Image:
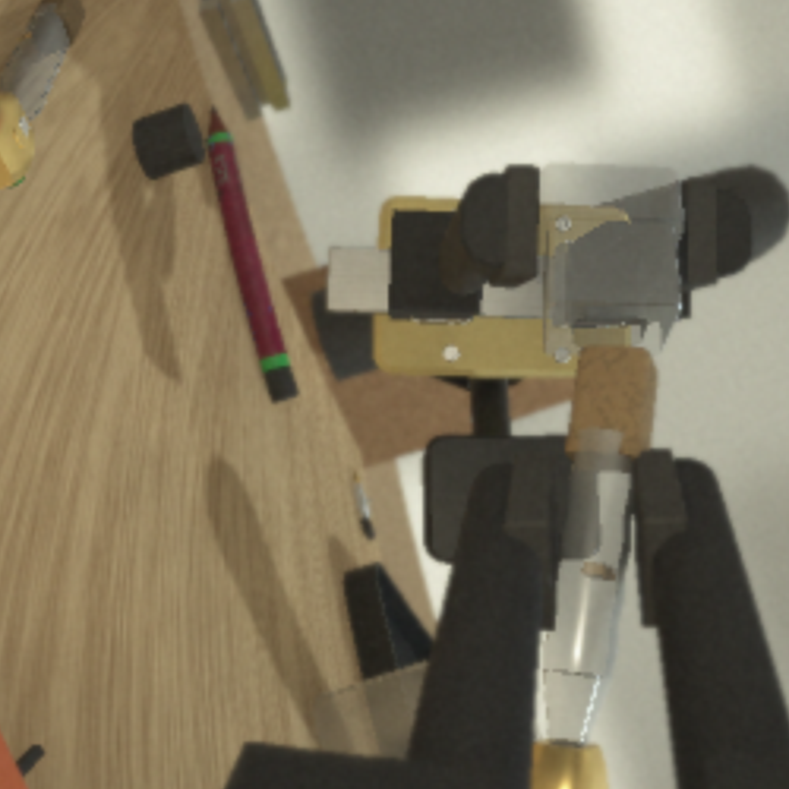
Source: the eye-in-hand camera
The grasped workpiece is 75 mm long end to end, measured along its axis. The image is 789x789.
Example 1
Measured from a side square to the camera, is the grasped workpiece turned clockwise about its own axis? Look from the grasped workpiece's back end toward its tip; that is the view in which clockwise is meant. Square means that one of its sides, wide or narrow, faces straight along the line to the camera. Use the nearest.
no
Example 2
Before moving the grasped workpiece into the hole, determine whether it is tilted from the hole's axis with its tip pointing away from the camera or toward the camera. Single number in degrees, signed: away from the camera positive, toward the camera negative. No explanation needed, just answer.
0.5
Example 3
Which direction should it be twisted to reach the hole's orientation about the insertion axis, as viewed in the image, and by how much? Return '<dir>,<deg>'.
clockwise,19.3
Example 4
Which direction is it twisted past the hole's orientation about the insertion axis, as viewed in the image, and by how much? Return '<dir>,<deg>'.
counterclockwise,19.3
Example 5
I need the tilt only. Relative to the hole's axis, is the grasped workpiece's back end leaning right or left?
left
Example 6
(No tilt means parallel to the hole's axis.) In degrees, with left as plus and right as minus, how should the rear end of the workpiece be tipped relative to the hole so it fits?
-8.9°
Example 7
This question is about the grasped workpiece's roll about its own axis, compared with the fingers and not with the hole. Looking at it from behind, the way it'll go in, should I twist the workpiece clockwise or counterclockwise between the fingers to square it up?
clockwise
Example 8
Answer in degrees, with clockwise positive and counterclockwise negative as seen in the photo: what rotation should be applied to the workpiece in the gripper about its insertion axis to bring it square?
+13.3°
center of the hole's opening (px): (608, 332)
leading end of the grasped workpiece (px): (620, 359)
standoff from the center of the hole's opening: 5 mm
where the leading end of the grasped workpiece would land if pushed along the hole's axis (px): (618, 329)
